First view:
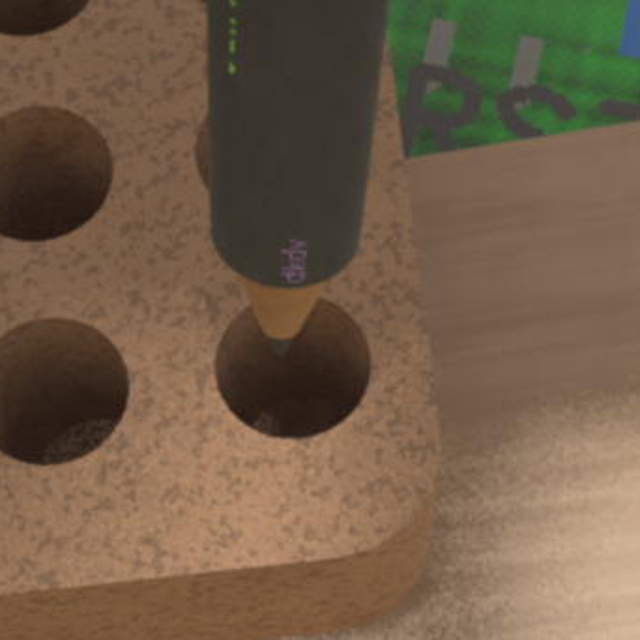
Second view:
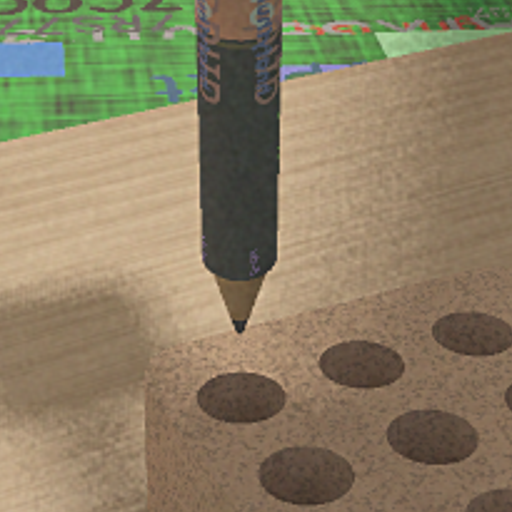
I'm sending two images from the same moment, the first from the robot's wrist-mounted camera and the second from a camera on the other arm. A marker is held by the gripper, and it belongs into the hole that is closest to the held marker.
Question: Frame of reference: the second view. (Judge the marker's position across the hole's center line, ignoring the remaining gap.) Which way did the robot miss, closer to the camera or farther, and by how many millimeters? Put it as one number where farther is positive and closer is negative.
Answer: +3.0 mm
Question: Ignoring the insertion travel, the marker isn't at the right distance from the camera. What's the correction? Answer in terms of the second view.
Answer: Bring it closer to the camera.
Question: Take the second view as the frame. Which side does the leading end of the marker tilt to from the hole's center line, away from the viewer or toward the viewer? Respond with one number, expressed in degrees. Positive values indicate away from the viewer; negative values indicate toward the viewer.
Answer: 12.7
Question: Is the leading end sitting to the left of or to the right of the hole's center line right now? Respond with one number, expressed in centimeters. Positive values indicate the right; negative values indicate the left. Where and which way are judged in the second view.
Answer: -0.04
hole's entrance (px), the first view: (292, 364)
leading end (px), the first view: (279, 350)
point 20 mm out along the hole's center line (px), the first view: (281, 275)
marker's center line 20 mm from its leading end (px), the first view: (287, 202)
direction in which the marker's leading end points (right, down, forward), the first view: [-0.09, 0.48, 0.88]
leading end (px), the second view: (239, 331)
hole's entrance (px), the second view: (241, 397)
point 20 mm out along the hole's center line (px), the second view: (242, 294)
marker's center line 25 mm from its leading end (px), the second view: (239, 217)
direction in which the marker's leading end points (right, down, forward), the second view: [-0.03, 0.71, 0.70]
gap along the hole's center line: 1.10 cm
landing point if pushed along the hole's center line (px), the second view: (239, 386)
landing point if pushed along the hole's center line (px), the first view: (285, 394)
